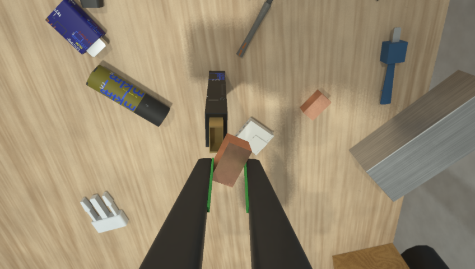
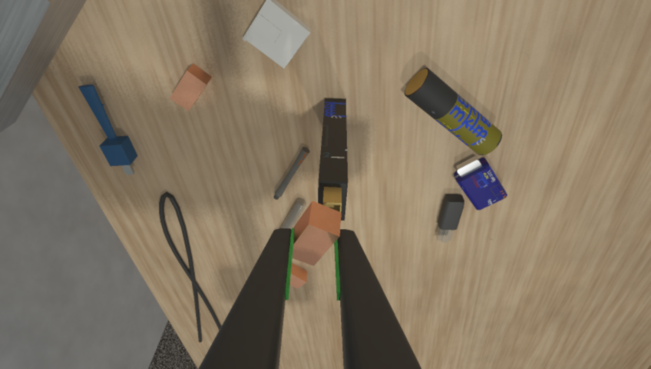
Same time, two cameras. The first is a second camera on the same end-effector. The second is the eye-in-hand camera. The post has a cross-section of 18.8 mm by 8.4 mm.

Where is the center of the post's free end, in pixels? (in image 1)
(216, 139)
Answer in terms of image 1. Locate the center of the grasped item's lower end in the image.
(228, 154)
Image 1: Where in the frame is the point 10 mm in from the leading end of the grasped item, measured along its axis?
(230, 162)
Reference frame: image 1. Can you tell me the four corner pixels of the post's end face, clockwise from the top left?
(208, 125), (223, 125), (223, 153), (209, 153)
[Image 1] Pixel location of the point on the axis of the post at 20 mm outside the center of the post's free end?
(215, 158)
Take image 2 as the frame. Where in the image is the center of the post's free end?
(331, 218)
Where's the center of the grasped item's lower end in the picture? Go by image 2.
(314, 222)
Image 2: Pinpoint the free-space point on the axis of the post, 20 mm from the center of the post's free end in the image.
(330, 249)
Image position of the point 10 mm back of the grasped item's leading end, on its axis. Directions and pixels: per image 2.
(312, 240)
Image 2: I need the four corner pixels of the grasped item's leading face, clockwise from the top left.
(312, 200), (341, 212), (316, 242), (290, 232)
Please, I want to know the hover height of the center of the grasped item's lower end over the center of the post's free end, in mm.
8.9 mm
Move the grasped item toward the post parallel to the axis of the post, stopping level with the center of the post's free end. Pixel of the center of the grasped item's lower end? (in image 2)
(315, 209)
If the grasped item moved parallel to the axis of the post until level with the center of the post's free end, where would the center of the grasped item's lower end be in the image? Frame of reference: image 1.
(228, 146)
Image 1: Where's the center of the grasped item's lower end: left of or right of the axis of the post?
Right
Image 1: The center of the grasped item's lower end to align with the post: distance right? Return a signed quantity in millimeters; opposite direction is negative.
-7.3
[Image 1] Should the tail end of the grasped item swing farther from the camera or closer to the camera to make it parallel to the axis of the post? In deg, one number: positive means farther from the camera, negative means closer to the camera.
+6
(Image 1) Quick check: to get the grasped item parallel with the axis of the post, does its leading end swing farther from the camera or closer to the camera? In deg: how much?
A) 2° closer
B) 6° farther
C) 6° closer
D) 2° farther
C
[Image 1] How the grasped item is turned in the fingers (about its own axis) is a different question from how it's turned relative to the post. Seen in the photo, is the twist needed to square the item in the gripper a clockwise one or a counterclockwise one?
It's a counterclockwise twist.
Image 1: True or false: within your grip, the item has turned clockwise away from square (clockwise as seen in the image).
True
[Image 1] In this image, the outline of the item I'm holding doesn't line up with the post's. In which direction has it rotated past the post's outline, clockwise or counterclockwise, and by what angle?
Clockwise, 25°.
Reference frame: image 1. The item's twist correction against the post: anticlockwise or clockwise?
The twist correction is anticlockwise.
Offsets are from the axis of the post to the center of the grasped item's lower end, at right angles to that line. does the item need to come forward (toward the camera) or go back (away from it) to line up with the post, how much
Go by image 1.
forward, 5.2 mm
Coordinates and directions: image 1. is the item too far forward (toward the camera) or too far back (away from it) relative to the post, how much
too far back, 5.2 mm
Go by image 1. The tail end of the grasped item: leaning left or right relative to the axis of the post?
Right
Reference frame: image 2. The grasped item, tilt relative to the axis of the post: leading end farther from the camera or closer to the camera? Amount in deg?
Closer, 6°
